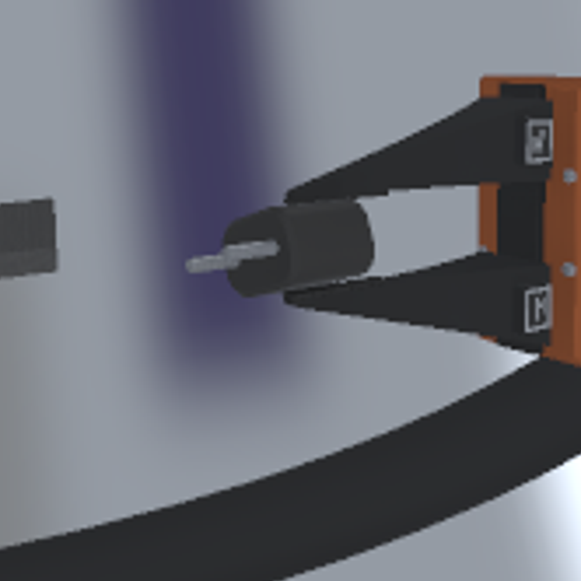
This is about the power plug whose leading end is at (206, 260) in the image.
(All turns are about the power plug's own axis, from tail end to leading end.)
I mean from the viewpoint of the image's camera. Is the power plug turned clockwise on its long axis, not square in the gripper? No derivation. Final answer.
no
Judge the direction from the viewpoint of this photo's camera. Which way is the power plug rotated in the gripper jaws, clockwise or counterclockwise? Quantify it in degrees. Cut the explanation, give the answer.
counterclockwise, 20.2°
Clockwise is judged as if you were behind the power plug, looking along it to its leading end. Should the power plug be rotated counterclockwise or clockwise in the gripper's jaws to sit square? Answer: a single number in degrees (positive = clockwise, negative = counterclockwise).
-20.2
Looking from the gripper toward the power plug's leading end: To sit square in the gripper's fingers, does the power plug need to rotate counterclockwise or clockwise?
counterclockwise
